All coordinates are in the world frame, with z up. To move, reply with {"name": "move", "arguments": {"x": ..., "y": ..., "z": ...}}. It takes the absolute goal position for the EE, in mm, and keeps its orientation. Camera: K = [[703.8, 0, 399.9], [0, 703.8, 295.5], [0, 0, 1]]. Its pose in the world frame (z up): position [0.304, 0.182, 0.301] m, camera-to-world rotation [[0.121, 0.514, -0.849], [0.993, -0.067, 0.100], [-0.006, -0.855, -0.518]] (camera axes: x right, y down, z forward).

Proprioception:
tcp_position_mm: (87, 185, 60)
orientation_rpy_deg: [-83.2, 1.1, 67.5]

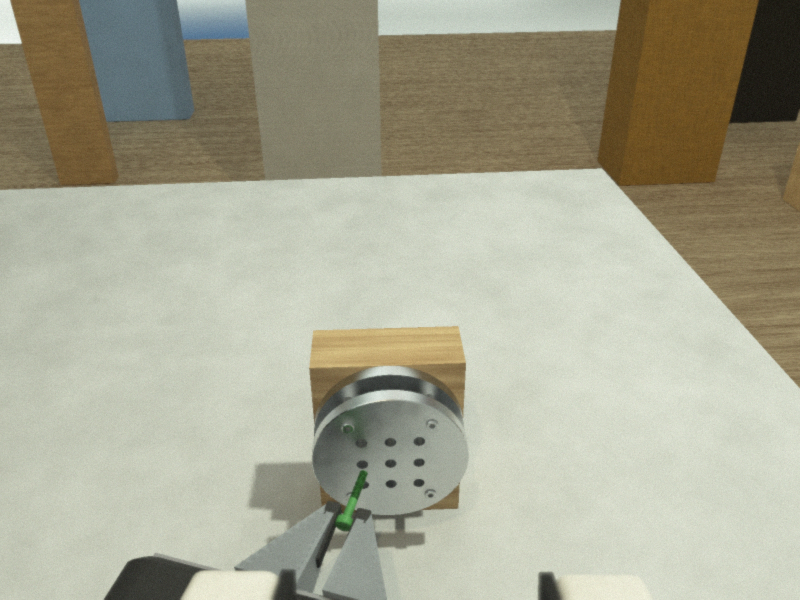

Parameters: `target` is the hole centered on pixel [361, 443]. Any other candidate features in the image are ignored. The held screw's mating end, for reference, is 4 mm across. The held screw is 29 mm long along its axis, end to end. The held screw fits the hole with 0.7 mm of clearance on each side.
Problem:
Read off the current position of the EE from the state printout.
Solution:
(87, 185, 60)
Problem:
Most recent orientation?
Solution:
[-83.2, 1.1, 67.5]
